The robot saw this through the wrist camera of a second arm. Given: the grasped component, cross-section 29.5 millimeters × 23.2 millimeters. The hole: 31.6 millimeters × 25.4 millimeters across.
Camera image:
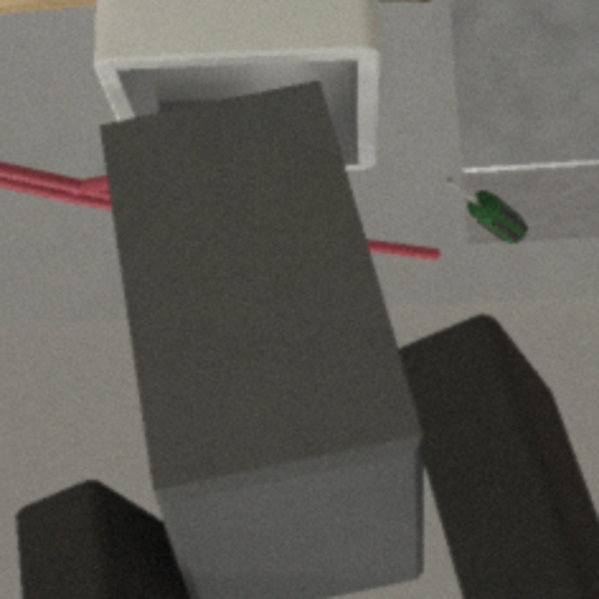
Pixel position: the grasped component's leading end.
(224, 183)
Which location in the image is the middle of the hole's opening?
(247, 121)
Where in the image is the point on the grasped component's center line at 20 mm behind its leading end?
(256, 332)
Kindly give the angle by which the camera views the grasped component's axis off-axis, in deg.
51
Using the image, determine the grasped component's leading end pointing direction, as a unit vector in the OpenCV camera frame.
[-0.17, -0.76, 0.63]
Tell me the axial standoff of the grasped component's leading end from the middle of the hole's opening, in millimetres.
8
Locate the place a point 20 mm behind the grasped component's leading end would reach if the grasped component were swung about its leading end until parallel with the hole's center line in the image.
(225, 359)
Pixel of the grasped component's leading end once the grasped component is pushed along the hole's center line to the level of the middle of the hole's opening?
(224, 116)
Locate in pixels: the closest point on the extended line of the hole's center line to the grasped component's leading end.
(248, 187)
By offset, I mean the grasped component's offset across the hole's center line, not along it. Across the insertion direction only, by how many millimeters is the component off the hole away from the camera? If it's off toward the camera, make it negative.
-2 mm
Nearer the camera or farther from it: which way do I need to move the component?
Farther from it.
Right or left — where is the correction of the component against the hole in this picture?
Right
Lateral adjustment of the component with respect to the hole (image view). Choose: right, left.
Right
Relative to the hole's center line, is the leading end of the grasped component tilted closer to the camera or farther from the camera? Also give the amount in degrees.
19° farther
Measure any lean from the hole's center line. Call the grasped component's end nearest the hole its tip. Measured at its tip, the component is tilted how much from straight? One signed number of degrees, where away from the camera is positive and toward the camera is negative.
+19°
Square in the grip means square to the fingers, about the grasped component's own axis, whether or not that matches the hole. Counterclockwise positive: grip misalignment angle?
-22°
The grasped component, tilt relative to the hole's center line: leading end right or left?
left
